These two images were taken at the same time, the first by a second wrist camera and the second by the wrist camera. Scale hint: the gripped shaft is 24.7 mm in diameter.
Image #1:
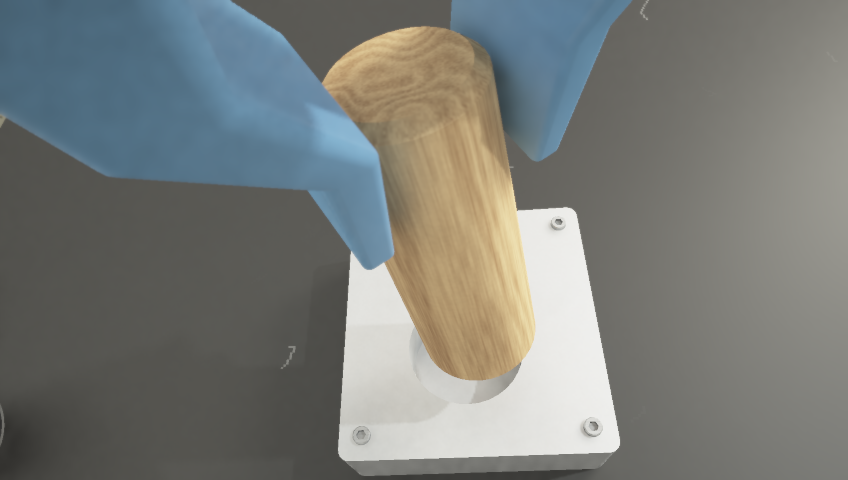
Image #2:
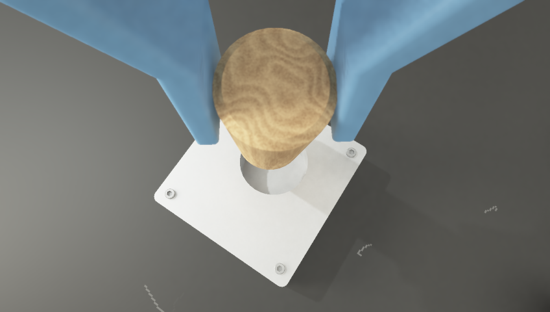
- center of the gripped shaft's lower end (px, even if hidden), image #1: [479, 332]
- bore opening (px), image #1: [465, 346]
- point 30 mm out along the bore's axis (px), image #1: [460, 294]
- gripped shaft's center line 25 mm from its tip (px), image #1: [458, 266]
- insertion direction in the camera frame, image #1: [0.10, 0.53, 0.85]
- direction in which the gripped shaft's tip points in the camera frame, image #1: [0.23, 0.63, 0.74]
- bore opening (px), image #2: [273, 161]
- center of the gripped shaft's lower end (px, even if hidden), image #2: [269, 137]
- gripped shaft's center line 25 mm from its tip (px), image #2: [271, 125]
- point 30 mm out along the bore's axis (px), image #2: [272, 136]
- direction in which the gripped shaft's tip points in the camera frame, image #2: [-0.03, 0.10, 0.99]
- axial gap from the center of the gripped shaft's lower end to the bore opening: 17 mm
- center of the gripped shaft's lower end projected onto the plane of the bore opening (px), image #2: [270, 150]
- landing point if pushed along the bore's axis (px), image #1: [480, 358]
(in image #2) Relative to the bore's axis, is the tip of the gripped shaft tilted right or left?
left
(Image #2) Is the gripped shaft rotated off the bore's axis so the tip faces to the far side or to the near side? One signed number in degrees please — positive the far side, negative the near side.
11
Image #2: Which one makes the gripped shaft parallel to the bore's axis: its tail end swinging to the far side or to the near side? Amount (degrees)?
far side, 11°
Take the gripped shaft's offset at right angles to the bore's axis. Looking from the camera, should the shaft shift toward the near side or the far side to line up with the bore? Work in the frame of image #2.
Near side
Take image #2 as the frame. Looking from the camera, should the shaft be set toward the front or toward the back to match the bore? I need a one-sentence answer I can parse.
It should be set toward the front.
